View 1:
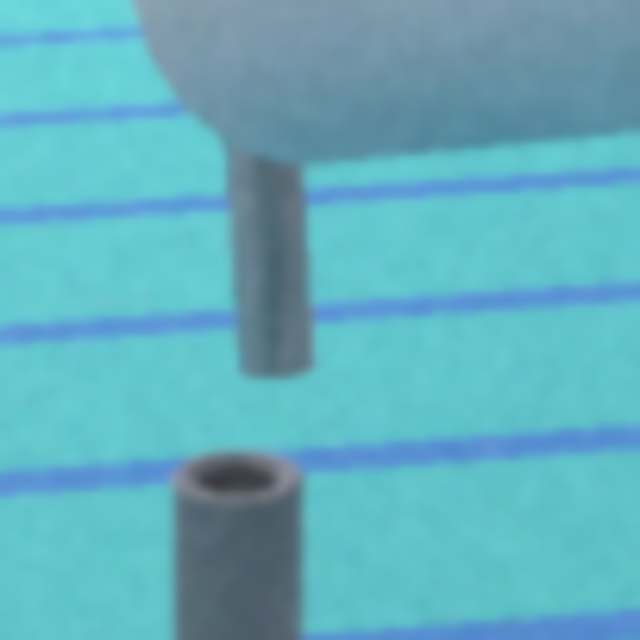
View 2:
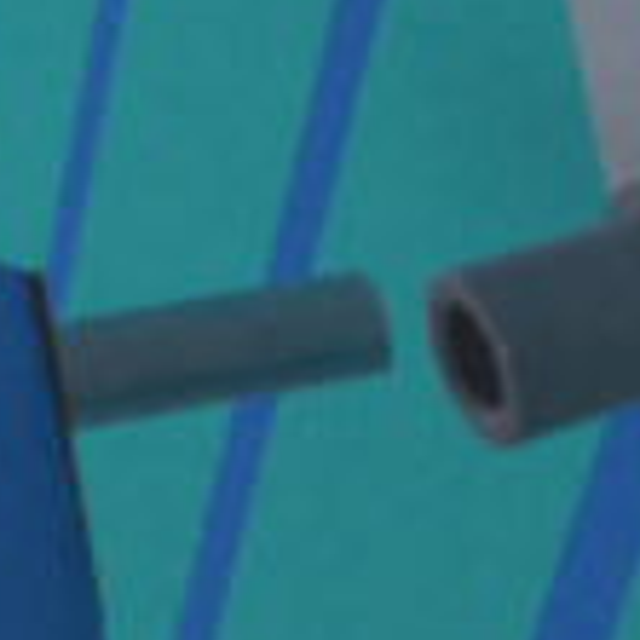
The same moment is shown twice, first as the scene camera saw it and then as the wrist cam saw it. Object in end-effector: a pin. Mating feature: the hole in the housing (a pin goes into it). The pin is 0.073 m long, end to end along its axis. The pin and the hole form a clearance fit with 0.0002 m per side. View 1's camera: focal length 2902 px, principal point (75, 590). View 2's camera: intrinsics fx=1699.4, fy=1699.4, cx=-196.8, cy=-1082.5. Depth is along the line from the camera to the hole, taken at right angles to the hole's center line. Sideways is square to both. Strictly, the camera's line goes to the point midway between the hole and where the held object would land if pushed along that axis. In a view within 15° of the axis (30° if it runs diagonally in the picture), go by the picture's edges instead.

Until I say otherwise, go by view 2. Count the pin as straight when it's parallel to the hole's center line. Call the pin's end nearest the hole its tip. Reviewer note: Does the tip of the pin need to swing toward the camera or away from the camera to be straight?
The tip needs to swing 5° away from the camera.
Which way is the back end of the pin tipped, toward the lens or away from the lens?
Away from the lens
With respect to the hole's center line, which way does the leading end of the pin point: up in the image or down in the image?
Down
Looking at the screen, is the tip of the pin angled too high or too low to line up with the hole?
Too low
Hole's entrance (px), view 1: (237, 474)
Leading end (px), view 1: (276, 368)
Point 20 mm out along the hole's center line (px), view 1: (236, 256)
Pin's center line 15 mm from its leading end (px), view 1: (266, 198)
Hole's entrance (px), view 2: (467, 359)
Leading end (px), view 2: (370, 321)
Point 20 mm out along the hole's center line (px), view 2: (256, 427)
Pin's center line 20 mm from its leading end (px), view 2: (138, 362)
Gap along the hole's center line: 8.6 mm
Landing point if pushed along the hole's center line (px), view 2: (458, 294)
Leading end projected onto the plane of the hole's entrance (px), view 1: (276, 459)
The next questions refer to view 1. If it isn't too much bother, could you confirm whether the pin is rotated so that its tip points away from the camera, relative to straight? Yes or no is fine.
No
